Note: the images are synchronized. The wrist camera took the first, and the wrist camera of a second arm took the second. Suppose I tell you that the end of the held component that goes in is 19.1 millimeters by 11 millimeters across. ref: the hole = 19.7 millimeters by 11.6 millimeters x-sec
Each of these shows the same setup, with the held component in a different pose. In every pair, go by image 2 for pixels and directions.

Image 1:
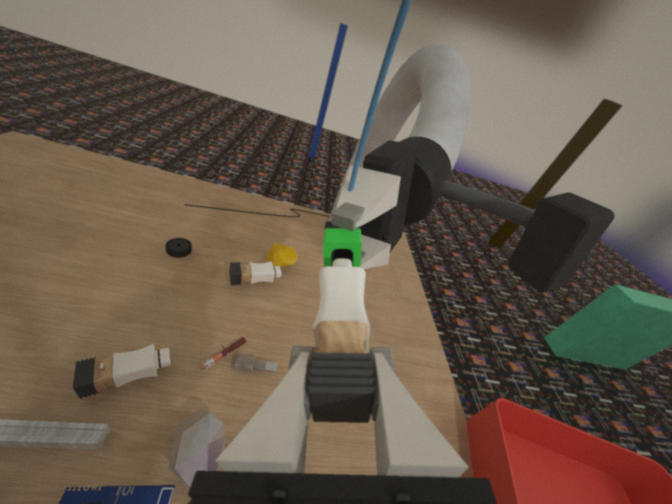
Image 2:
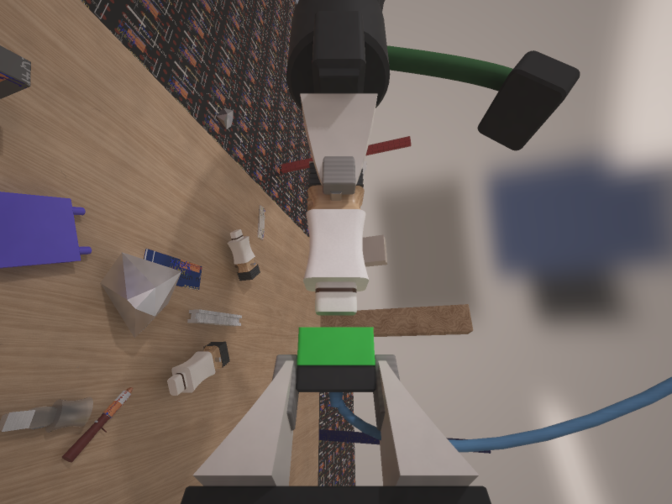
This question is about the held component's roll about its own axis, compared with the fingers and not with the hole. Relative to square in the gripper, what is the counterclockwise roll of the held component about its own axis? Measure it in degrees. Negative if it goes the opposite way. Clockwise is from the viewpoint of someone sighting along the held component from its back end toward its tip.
0

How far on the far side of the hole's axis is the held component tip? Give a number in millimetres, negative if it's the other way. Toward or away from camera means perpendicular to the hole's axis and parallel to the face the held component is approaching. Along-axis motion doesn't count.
0.0

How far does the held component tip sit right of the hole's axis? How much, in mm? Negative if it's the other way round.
0.0

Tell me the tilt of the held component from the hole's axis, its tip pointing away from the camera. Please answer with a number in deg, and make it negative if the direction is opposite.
0
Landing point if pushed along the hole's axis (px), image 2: x=336, y=330

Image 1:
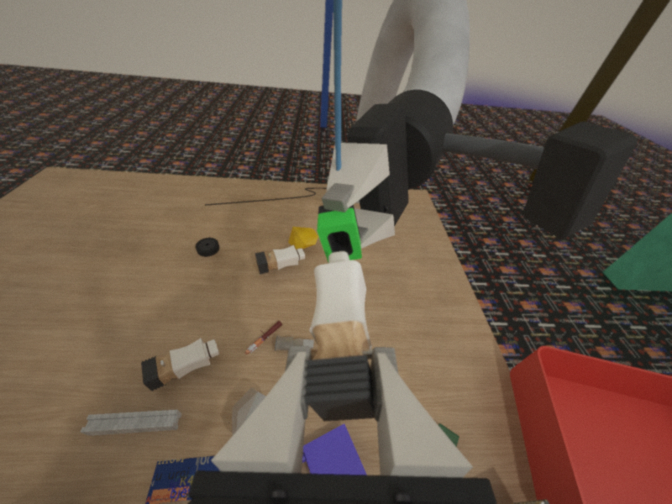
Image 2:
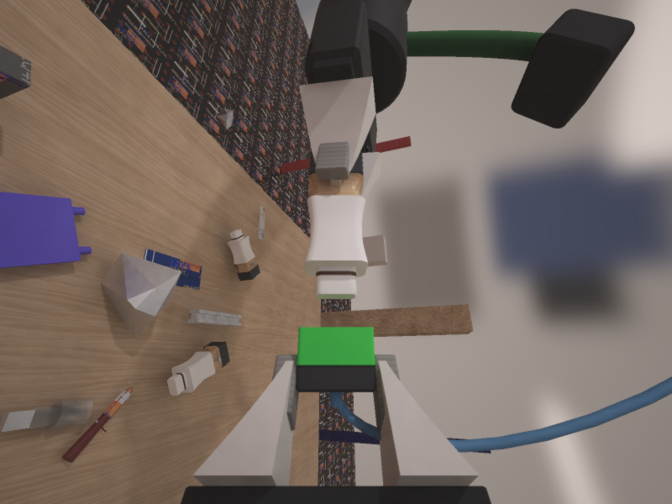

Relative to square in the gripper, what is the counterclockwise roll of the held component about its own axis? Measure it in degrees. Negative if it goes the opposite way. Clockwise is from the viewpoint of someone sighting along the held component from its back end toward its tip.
+12

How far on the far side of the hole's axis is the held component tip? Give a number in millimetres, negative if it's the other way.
0.0

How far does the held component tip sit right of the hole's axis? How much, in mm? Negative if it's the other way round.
0.0

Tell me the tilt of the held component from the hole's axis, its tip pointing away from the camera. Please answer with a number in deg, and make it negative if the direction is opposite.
0
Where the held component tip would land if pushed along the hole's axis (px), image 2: x=336, y=330

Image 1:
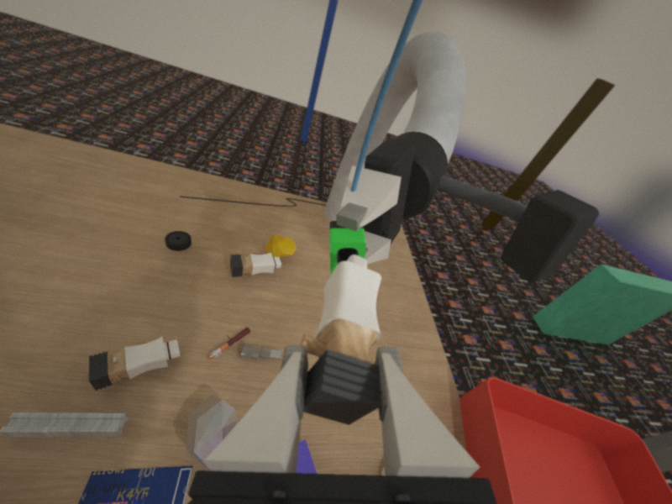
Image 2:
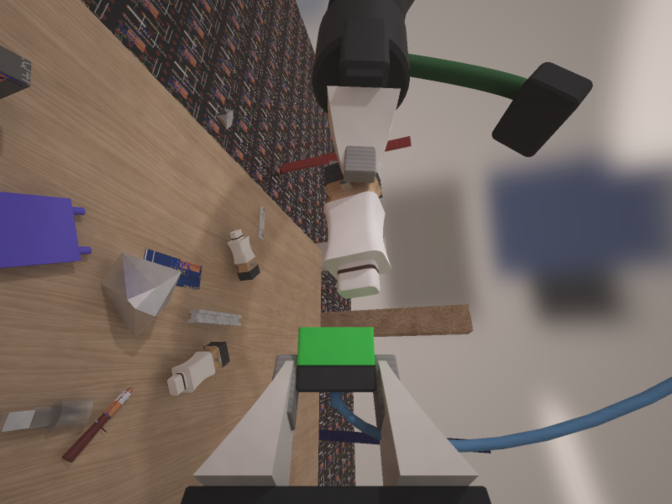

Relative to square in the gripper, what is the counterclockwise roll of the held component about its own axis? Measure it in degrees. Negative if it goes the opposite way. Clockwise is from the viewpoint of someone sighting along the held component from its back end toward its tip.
-23

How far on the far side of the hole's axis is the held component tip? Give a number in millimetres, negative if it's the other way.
-2.3

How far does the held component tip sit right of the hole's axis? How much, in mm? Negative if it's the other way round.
+10.7

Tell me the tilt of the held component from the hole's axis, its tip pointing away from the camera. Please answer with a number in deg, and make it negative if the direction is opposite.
-8
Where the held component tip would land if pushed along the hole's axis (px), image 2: x=360, y=329

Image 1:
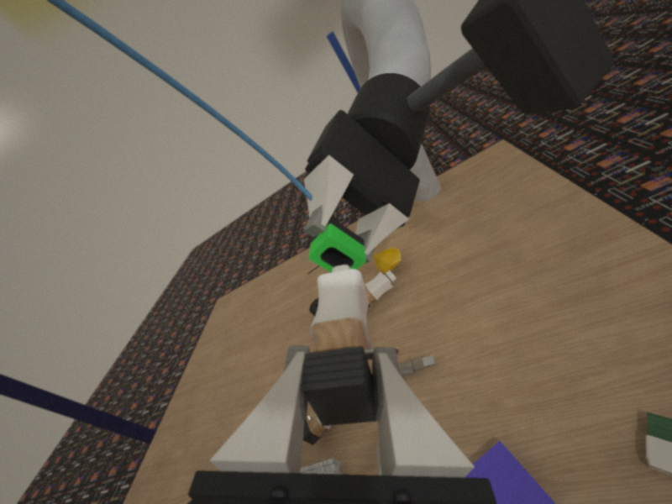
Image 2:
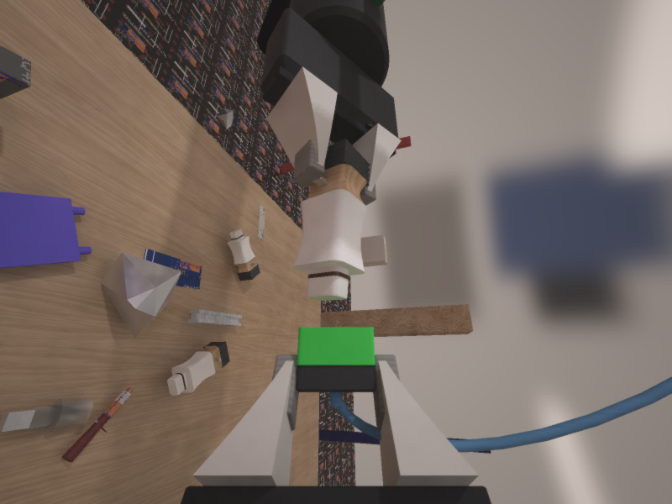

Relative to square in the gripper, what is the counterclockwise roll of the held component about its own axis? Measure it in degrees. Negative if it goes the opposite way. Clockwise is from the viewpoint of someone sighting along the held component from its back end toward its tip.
+14

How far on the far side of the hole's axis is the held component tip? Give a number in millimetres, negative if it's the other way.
-1.2

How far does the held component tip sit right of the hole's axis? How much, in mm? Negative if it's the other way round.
-4.5

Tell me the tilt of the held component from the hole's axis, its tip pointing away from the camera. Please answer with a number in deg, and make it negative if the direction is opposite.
+4
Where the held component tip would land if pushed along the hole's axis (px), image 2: x=325, y=330

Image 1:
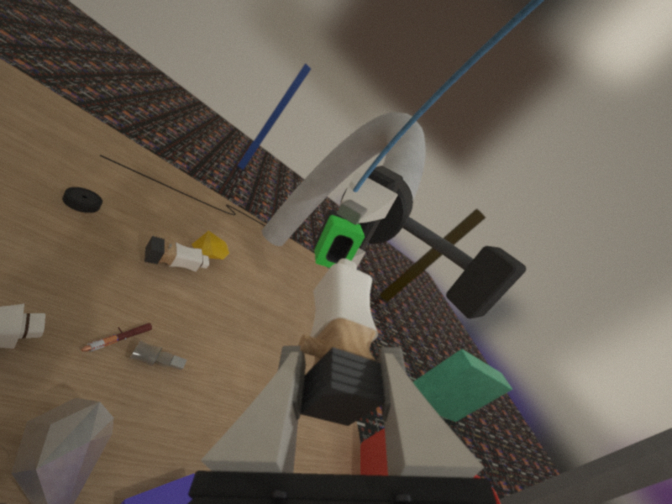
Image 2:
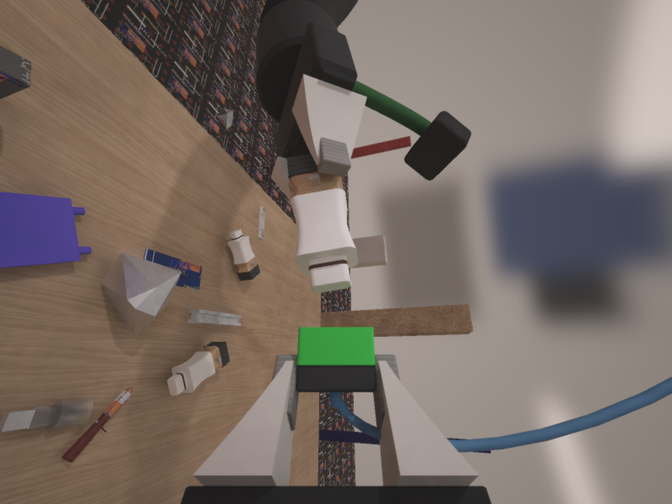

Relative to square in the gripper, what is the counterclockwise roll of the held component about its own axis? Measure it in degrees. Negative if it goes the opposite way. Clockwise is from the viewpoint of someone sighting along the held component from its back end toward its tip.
-30

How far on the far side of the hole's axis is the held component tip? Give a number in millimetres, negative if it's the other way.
0.0

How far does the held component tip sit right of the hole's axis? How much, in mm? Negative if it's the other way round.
-2.2

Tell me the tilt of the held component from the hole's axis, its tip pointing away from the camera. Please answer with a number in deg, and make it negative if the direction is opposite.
-5
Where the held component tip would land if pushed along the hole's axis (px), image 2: x=331, y=330
